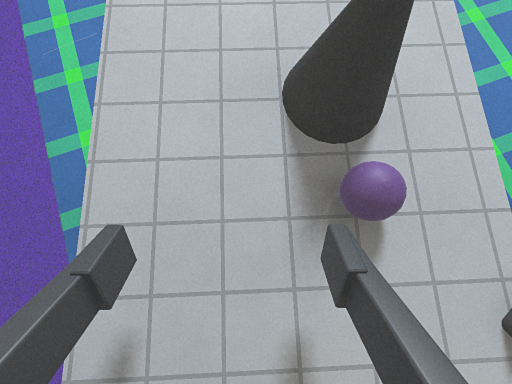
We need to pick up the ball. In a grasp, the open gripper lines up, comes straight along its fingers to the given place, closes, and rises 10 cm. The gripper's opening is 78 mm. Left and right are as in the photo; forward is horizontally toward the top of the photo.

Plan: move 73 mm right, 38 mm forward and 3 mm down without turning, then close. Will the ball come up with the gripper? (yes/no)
no

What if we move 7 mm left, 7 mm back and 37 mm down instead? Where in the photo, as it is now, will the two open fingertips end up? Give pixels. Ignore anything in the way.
(150, 256) and (291, 256)

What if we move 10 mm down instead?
(142, 243) and (316, 242)

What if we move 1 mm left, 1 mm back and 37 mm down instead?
(163, 245) and (303, 244)

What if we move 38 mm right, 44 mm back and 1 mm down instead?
(222, 364) and (430, 361)

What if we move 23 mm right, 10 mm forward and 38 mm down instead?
(207, 225) and (342, 224)
